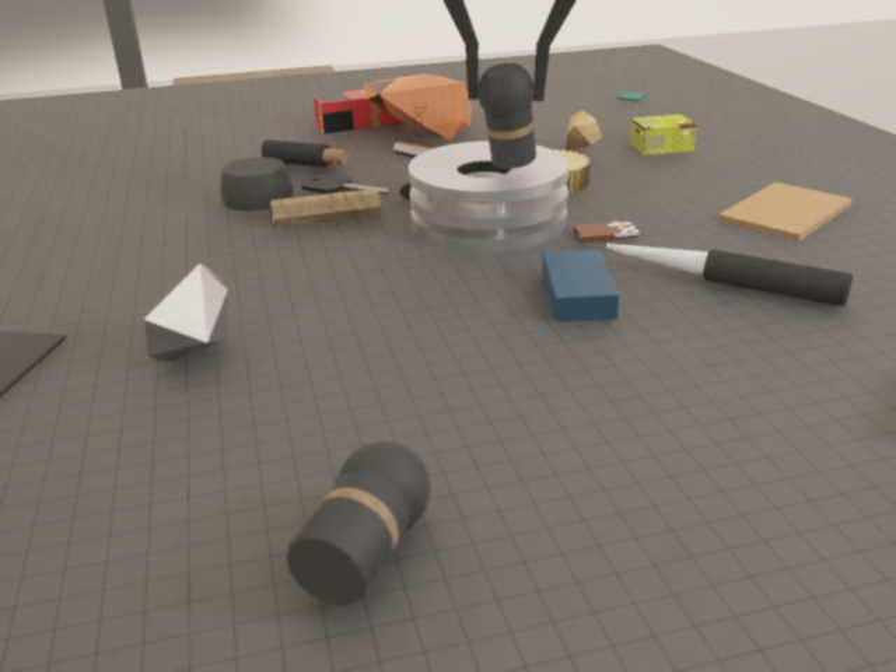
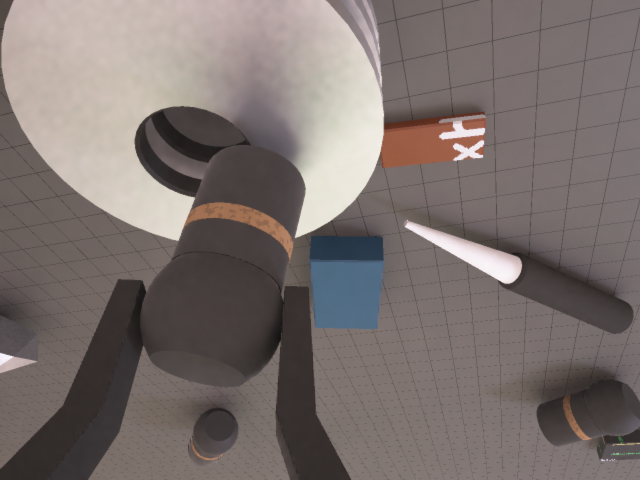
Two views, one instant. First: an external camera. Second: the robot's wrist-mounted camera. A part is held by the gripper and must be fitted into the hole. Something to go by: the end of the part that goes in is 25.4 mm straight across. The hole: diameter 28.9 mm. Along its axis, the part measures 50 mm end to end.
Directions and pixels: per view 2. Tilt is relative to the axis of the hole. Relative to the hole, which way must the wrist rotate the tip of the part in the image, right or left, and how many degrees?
Left, 5 degrees
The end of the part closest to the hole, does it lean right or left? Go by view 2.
It leans right.
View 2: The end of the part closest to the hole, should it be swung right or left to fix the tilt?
It should be swung left.
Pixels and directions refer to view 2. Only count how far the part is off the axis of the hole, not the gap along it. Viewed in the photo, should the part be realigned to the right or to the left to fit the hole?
Left
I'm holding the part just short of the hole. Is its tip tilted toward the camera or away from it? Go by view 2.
Toward the camera.
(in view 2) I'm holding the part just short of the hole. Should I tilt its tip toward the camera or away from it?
Away from the camera.
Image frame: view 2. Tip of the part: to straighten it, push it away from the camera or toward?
Away
